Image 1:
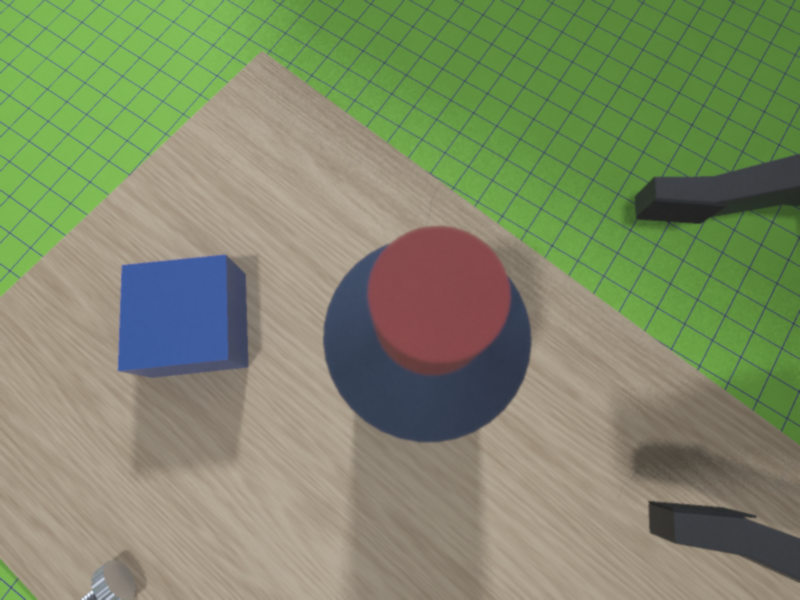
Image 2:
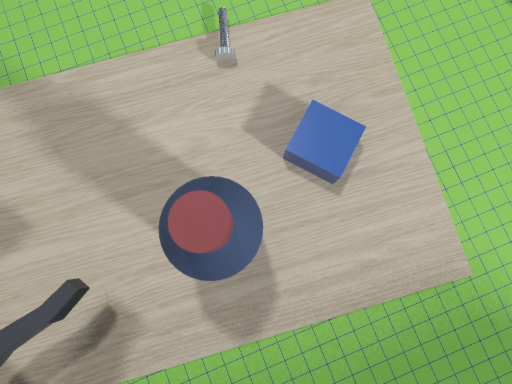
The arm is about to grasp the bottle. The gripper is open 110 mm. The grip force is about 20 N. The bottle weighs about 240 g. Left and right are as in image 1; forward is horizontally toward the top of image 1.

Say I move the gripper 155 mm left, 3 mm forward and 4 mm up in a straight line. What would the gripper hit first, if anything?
The bottle
